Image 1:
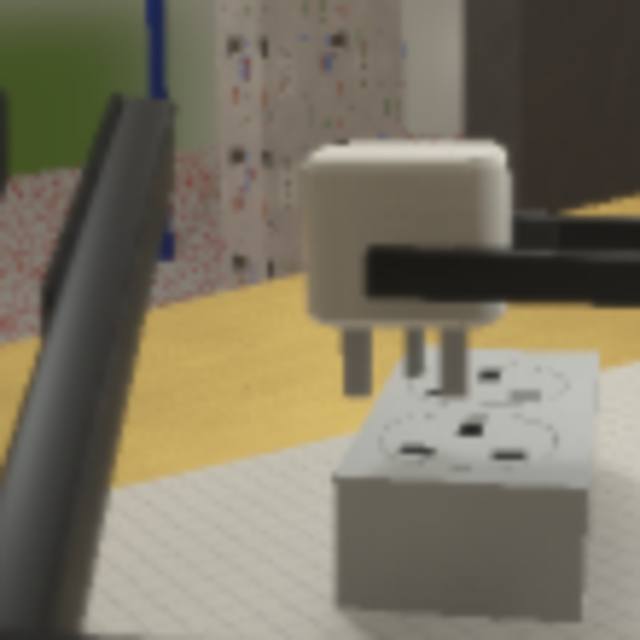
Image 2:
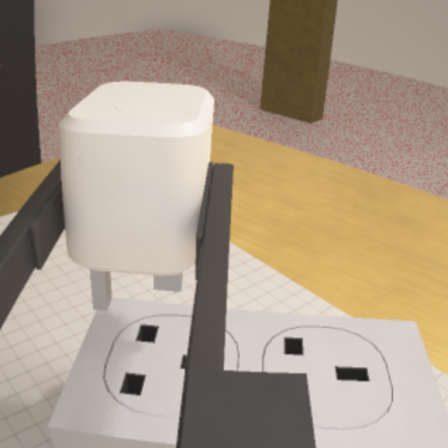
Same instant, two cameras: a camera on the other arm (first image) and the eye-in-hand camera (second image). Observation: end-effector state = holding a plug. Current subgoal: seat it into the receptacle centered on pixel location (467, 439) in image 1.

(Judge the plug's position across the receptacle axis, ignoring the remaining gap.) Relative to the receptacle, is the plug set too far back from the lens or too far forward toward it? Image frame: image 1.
Too far forward toward the lens, 8.8 mm.
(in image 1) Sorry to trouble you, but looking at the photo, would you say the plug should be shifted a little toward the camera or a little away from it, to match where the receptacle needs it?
away
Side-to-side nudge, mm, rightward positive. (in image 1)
13.5 mm
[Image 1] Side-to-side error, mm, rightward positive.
-13.5 mm
